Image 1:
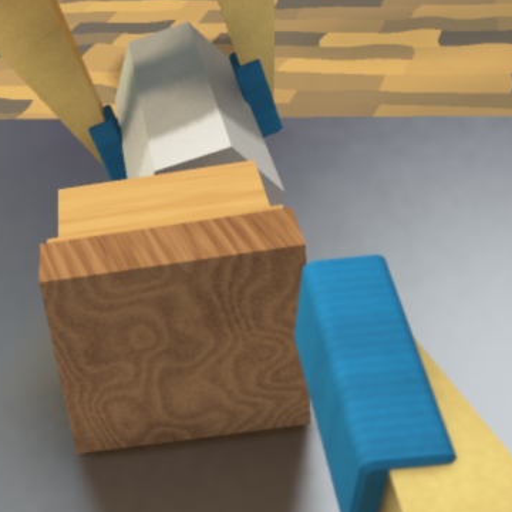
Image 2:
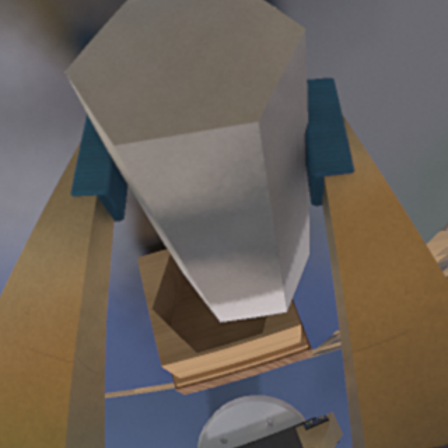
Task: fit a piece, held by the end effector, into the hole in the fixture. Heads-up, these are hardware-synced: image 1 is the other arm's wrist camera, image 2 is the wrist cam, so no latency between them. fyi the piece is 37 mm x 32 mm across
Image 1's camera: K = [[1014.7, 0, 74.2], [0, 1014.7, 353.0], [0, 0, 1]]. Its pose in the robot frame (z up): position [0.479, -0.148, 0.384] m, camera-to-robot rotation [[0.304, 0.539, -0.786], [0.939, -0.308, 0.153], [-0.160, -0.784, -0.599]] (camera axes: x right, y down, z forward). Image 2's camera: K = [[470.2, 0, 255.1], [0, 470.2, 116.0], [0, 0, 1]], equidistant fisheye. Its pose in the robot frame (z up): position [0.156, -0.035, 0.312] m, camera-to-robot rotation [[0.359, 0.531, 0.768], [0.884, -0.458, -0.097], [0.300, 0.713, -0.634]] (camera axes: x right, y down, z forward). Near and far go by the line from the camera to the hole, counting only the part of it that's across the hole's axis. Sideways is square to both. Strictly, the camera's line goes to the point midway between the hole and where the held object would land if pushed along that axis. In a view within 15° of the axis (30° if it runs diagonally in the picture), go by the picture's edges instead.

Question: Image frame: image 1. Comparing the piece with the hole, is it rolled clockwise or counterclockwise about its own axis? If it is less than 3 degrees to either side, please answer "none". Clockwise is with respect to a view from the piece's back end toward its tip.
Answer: Clockwise

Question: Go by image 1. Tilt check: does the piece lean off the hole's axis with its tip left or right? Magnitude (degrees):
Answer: 1 degree right

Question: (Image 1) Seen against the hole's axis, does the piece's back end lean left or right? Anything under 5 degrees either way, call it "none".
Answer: none

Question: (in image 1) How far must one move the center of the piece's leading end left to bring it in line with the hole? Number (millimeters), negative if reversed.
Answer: 12

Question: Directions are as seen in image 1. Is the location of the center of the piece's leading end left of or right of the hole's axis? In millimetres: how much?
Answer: 12 mm right

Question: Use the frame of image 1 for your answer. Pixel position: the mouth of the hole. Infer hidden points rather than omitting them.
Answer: [164, 247]

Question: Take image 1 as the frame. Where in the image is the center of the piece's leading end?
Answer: [210, 215]

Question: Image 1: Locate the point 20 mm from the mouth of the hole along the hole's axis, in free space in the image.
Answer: [157, 205]

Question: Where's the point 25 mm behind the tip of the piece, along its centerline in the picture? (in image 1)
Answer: [196, 168]

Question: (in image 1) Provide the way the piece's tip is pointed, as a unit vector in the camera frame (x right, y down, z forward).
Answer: [0.03, 0.60, -0.80]

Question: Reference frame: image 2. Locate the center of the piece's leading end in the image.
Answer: [246, 265]

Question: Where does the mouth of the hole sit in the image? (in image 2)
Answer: [214, 291]

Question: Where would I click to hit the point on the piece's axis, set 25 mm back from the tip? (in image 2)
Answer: [234, 228]

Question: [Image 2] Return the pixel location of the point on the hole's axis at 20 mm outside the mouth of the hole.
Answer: [202, 268]

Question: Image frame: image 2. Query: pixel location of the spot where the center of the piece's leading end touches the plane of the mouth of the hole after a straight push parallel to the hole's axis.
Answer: [250, 279]

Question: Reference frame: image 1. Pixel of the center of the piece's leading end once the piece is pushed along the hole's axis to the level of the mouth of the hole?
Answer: [216, 241]

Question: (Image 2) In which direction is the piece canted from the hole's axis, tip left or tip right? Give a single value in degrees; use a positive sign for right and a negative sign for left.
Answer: 1

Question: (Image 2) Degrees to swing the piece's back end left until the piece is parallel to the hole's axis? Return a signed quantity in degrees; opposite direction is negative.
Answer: -1
